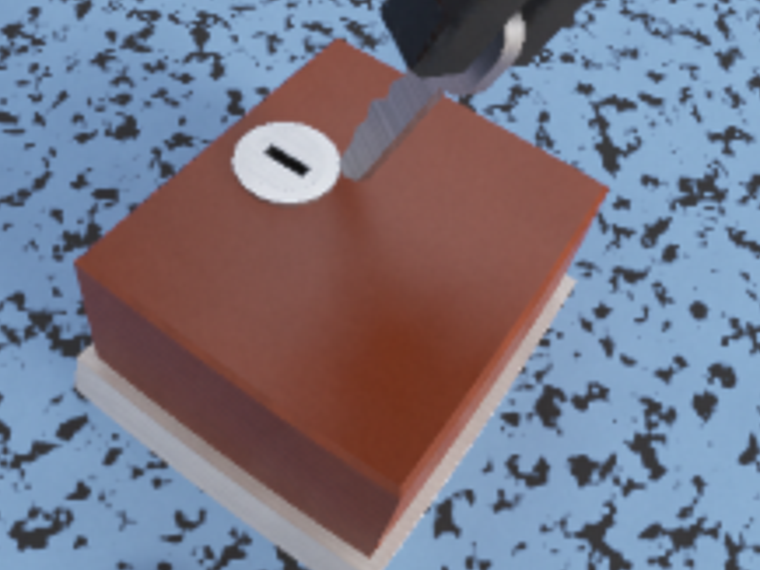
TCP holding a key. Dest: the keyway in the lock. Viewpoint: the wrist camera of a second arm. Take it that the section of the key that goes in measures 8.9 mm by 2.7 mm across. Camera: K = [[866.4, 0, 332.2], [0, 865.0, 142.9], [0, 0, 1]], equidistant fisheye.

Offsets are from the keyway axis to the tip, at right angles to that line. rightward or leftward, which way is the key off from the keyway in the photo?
rightward
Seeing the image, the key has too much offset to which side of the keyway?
The right
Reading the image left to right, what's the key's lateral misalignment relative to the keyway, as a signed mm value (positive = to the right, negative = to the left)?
+11.2 mm
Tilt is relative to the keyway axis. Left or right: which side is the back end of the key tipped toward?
Right
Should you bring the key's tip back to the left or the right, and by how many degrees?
The right, 19°
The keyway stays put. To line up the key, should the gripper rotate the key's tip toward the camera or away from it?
Rotate the tip 6° toward the camera.
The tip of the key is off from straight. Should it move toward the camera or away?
toward
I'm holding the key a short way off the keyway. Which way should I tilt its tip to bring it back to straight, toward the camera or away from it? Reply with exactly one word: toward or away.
toward
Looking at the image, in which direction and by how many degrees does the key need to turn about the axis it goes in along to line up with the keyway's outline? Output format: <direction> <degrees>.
counterclockwise 27
